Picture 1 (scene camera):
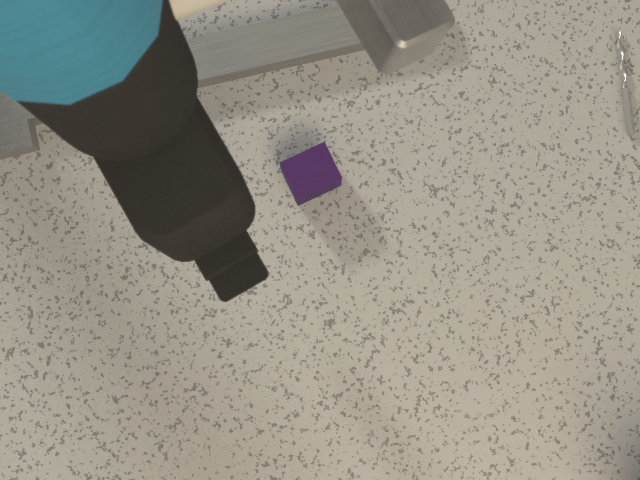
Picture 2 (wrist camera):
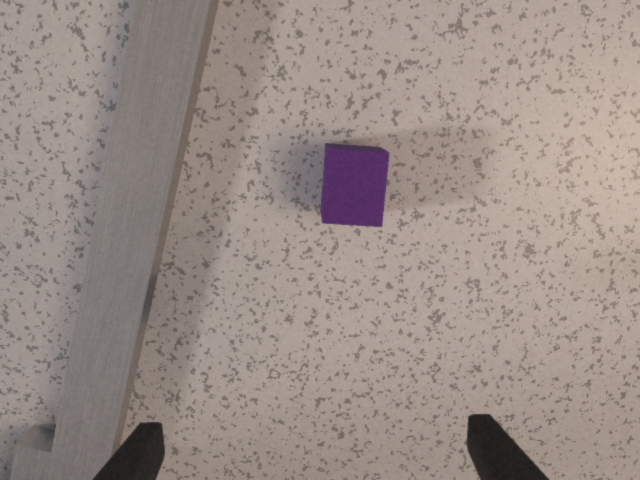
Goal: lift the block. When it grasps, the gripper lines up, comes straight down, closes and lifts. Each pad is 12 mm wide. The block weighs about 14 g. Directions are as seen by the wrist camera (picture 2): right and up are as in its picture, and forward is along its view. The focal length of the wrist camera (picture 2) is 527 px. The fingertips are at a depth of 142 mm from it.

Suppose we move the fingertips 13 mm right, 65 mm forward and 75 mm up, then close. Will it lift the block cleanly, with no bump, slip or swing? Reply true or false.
true

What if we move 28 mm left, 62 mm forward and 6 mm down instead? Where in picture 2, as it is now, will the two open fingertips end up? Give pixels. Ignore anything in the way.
(139, 394) and (351, 389)

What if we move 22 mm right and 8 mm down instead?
(244, 468) and (546, 460)

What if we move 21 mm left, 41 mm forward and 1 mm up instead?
(137, 391) and (373, 386)
